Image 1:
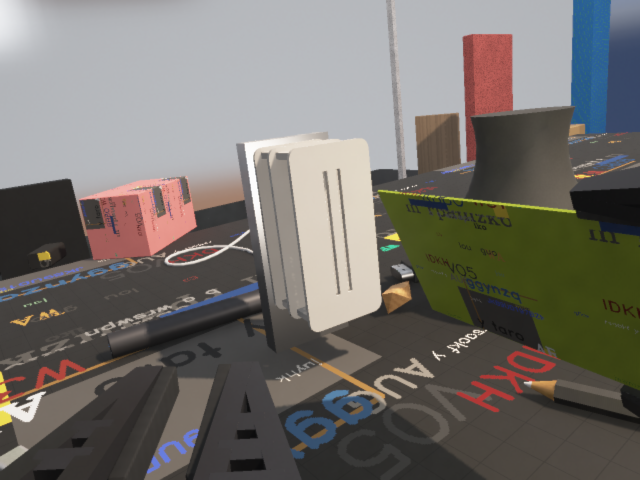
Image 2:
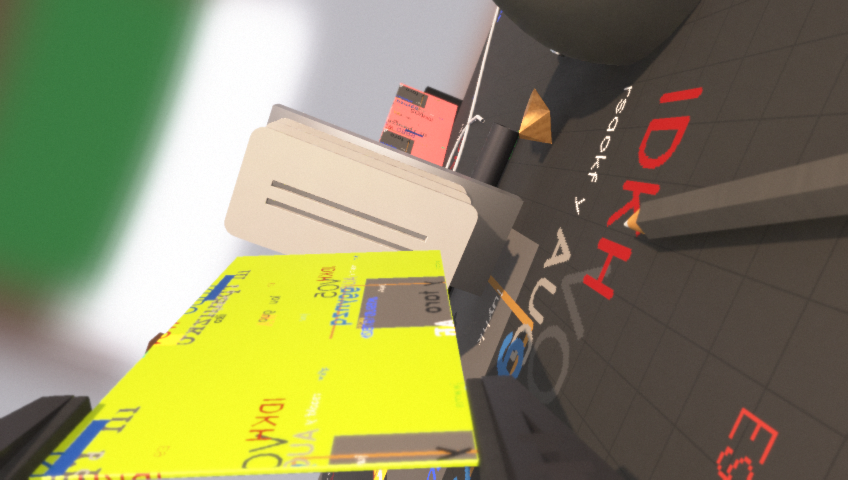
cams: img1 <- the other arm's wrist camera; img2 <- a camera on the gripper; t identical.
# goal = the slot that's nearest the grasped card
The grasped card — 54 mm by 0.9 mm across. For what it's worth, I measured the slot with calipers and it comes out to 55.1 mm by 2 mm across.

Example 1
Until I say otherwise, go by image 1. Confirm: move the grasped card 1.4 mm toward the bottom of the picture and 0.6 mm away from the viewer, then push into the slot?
Not yet. That move goes the wrong way. Turn the grasped card 23° clockwise, as seen from its tail end. Move the grasped card 1.4 mm toward the top of the picture and 0.6 mm away from the viewer. Then slide it straight in.

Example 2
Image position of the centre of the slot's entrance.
[344, 232]

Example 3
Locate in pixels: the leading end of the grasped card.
[407, 253]

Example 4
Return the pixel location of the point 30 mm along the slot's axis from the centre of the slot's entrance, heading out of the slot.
[387, 244]

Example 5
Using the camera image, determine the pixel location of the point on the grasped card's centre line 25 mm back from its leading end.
[459, 267]

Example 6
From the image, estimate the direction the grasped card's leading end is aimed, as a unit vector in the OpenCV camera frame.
[-0.51, -0.15, 0.85]

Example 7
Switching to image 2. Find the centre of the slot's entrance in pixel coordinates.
[350, 211]

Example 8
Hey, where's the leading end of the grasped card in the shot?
[339, 254]

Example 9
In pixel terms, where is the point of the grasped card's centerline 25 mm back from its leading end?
[326, 288]

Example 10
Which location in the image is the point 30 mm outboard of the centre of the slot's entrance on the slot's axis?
[341, 236]

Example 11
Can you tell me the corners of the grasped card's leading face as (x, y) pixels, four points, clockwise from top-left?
[242, 256], [434, 249], [434, 253], [243, 259]

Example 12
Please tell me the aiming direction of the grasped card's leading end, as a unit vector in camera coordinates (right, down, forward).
[-0.03, -0.28, 0.96]

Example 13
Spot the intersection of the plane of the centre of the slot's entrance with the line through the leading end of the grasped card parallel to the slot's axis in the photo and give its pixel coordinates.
[352, 215]

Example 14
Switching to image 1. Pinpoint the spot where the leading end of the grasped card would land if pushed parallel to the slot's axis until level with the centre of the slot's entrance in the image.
[342, 234]

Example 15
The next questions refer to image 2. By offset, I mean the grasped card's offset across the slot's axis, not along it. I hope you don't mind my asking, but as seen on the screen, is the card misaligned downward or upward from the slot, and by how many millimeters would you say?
Downward, 1.4 mm

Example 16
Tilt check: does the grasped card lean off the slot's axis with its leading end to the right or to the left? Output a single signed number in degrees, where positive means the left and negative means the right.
-1

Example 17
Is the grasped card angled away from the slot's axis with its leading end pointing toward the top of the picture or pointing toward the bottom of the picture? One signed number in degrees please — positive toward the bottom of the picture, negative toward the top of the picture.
0
